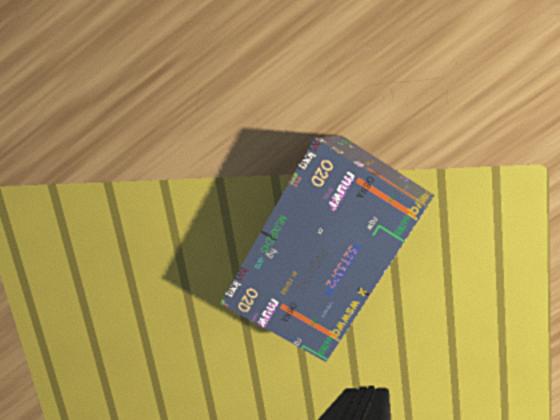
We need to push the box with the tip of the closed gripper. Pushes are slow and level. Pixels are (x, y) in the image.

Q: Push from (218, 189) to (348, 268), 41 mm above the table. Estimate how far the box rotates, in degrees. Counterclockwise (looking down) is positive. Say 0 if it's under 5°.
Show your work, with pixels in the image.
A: In the image, it goes mostly right.
The center of mass is at (334, 245). Projected to the push's height, it's at (324, 253).
The push's line passes through the center of mass.
Pushing right, through the center of mass, slides it with almost no turn.
Answer: 0
